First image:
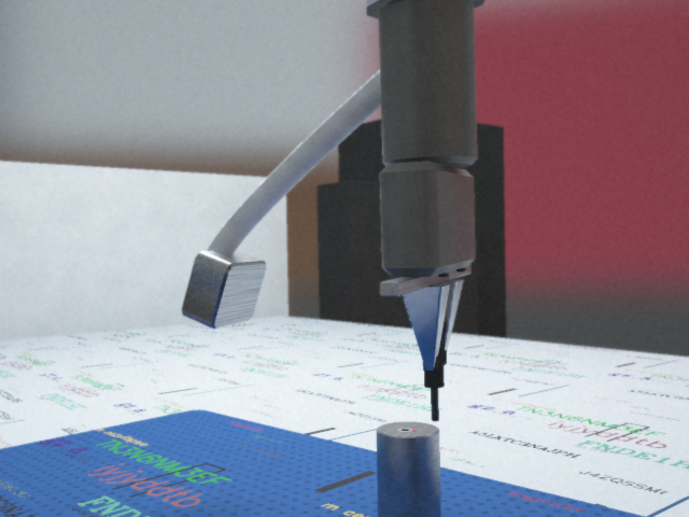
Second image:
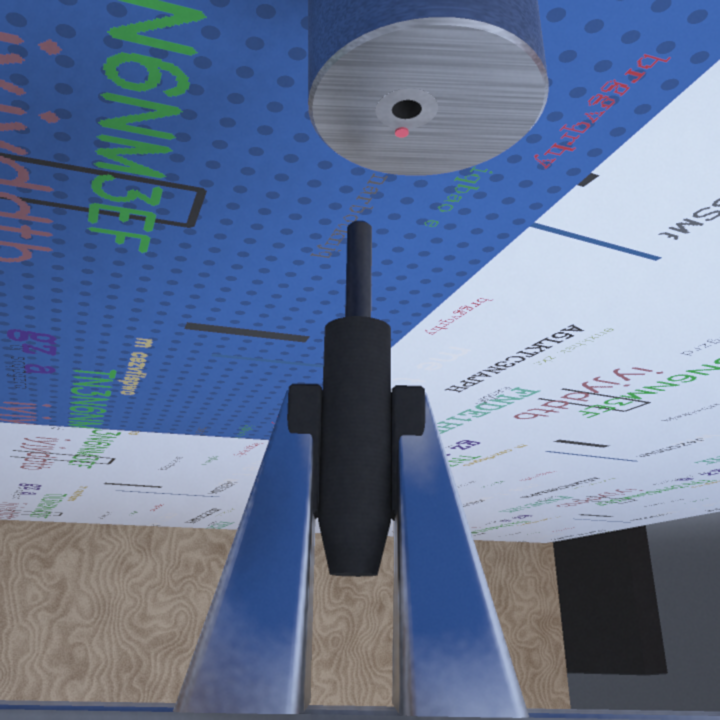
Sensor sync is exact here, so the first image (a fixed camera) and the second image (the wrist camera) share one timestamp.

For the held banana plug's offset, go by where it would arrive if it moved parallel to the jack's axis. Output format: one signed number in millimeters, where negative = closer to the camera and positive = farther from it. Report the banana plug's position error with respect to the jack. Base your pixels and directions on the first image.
-11.9

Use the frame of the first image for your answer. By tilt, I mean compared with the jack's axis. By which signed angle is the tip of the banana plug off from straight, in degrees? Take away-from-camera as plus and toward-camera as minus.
+2.2°

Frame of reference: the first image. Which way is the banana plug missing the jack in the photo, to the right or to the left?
It's missing it to the right.
